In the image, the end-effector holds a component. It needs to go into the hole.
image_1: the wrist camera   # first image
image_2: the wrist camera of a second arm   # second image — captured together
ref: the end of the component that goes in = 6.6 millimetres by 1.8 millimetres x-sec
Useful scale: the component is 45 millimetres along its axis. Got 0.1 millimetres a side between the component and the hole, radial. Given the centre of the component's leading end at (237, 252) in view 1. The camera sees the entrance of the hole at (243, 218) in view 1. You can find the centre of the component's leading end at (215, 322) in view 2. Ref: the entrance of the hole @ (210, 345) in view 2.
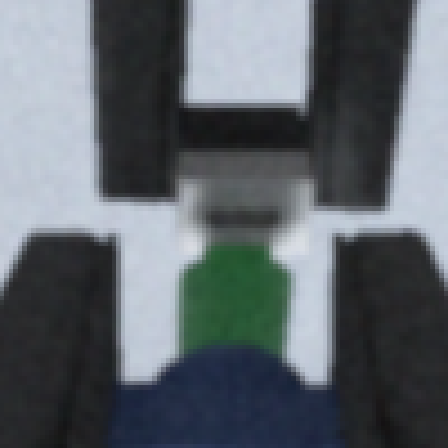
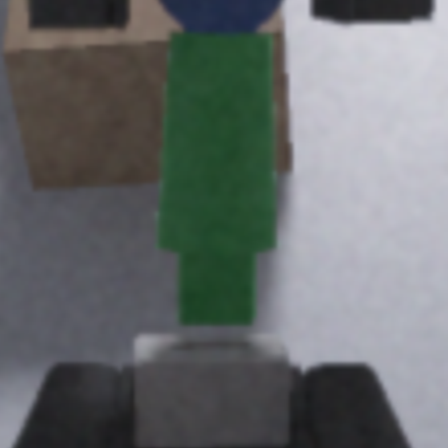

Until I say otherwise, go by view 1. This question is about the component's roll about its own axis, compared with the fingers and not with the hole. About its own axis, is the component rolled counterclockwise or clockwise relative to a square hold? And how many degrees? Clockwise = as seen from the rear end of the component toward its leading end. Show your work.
Across its leading end, its midline runs from (201, 252) to (273, 253)
Square in the fingers, that would run from (201, 252) to (273, 253)
So it's rolled about 0°
=> 0°
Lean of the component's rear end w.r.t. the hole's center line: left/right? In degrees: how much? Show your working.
Leading end at (237, 252)
30 mm back along its center line: (228, 395)
If it were straight, that would be at (237, 409)
The difference has a component of 8.3 px left
At about 13.45 px/mm, that's 8.3 / 13.45 = 0.6 mm
Its rear end leans asin(0.6 / 30) = 1° that way, so its leading end points right
=> 1° left
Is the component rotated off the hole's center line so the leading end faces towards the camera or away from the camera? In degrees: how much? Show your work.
If it were straight, the component would be seen about 24° from end-on
It's seen about 22° from end-on
Its rear end leans 24 - 22 = 2° towards the camera, so its leading end points away from the camera
=> 2° away
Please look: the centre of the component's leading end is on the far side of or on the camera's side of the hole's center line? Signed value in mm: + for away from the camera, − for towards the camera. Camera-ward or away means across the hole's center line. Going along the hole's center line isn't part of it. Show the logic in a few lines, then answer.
View 1: leading end at (237, 252), hole at (243, 218)
View 2: leading end at (215, 322), hole at (210, 345)
Let g be the gap along the axis, d the offset away from view 1's camera, and s the offset to the right in view 1
s ≈ -0.6 mm
In view 1 it looks 3.3 mm out along the axis: 0.39 g + 0.92 d = 3.3
In view 2 it looks 2.0 mm out along the axis: 0.96 g + 0.26 d - 0.01 s = 2.0
Solving: g = 1.2 mm, d = 3.1 mm
=> 3.1
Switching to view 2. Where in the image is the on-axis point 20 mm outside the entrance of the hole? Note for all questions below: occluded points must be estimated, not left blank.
(208, 108)
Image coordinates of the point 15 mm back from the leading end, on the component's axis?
(218, 150)
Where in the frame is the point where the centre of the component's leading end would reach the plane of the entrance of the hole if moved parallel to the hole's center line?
(215, 336)
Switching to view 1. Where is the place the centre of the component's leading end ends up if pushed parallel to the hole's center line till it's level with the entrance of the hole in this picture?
(237, 247)
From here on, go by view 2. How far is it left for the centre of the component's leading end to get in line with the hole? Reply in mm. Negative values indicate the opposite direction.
0.4
